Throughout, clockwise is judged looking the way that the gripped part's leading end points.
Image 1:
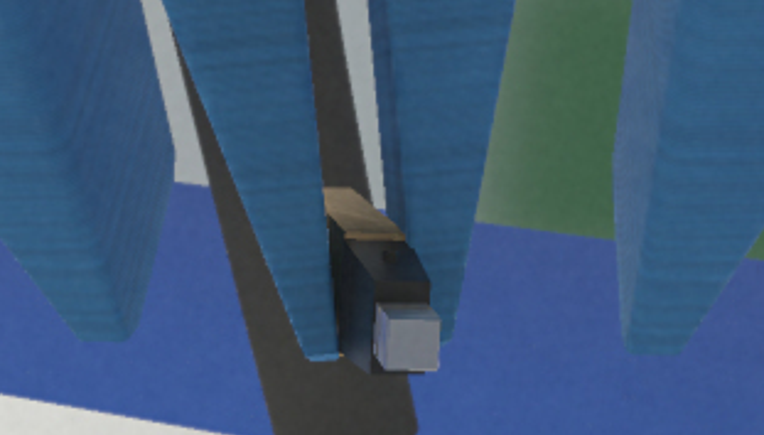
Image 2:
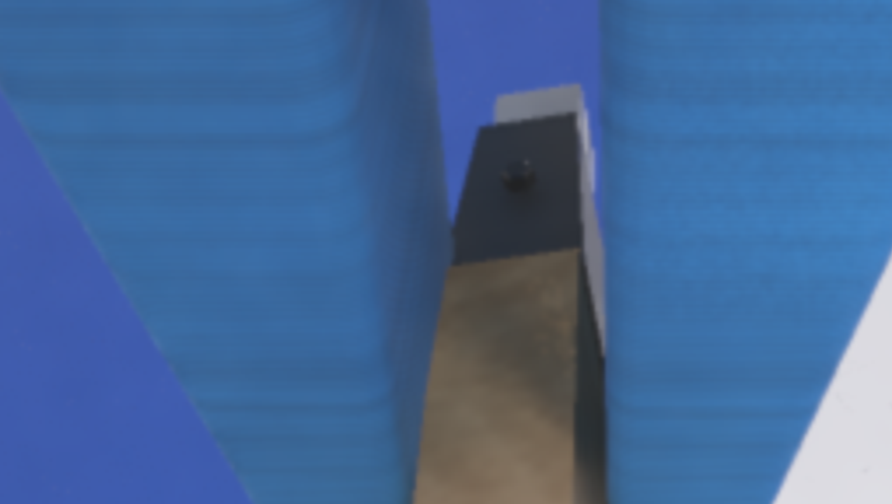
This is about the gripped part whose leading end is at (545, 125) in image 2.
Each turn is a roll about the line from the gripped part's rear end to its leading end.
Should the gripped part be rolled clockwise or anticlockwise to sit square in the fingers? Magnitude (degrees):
Clockwise, 8 degrees
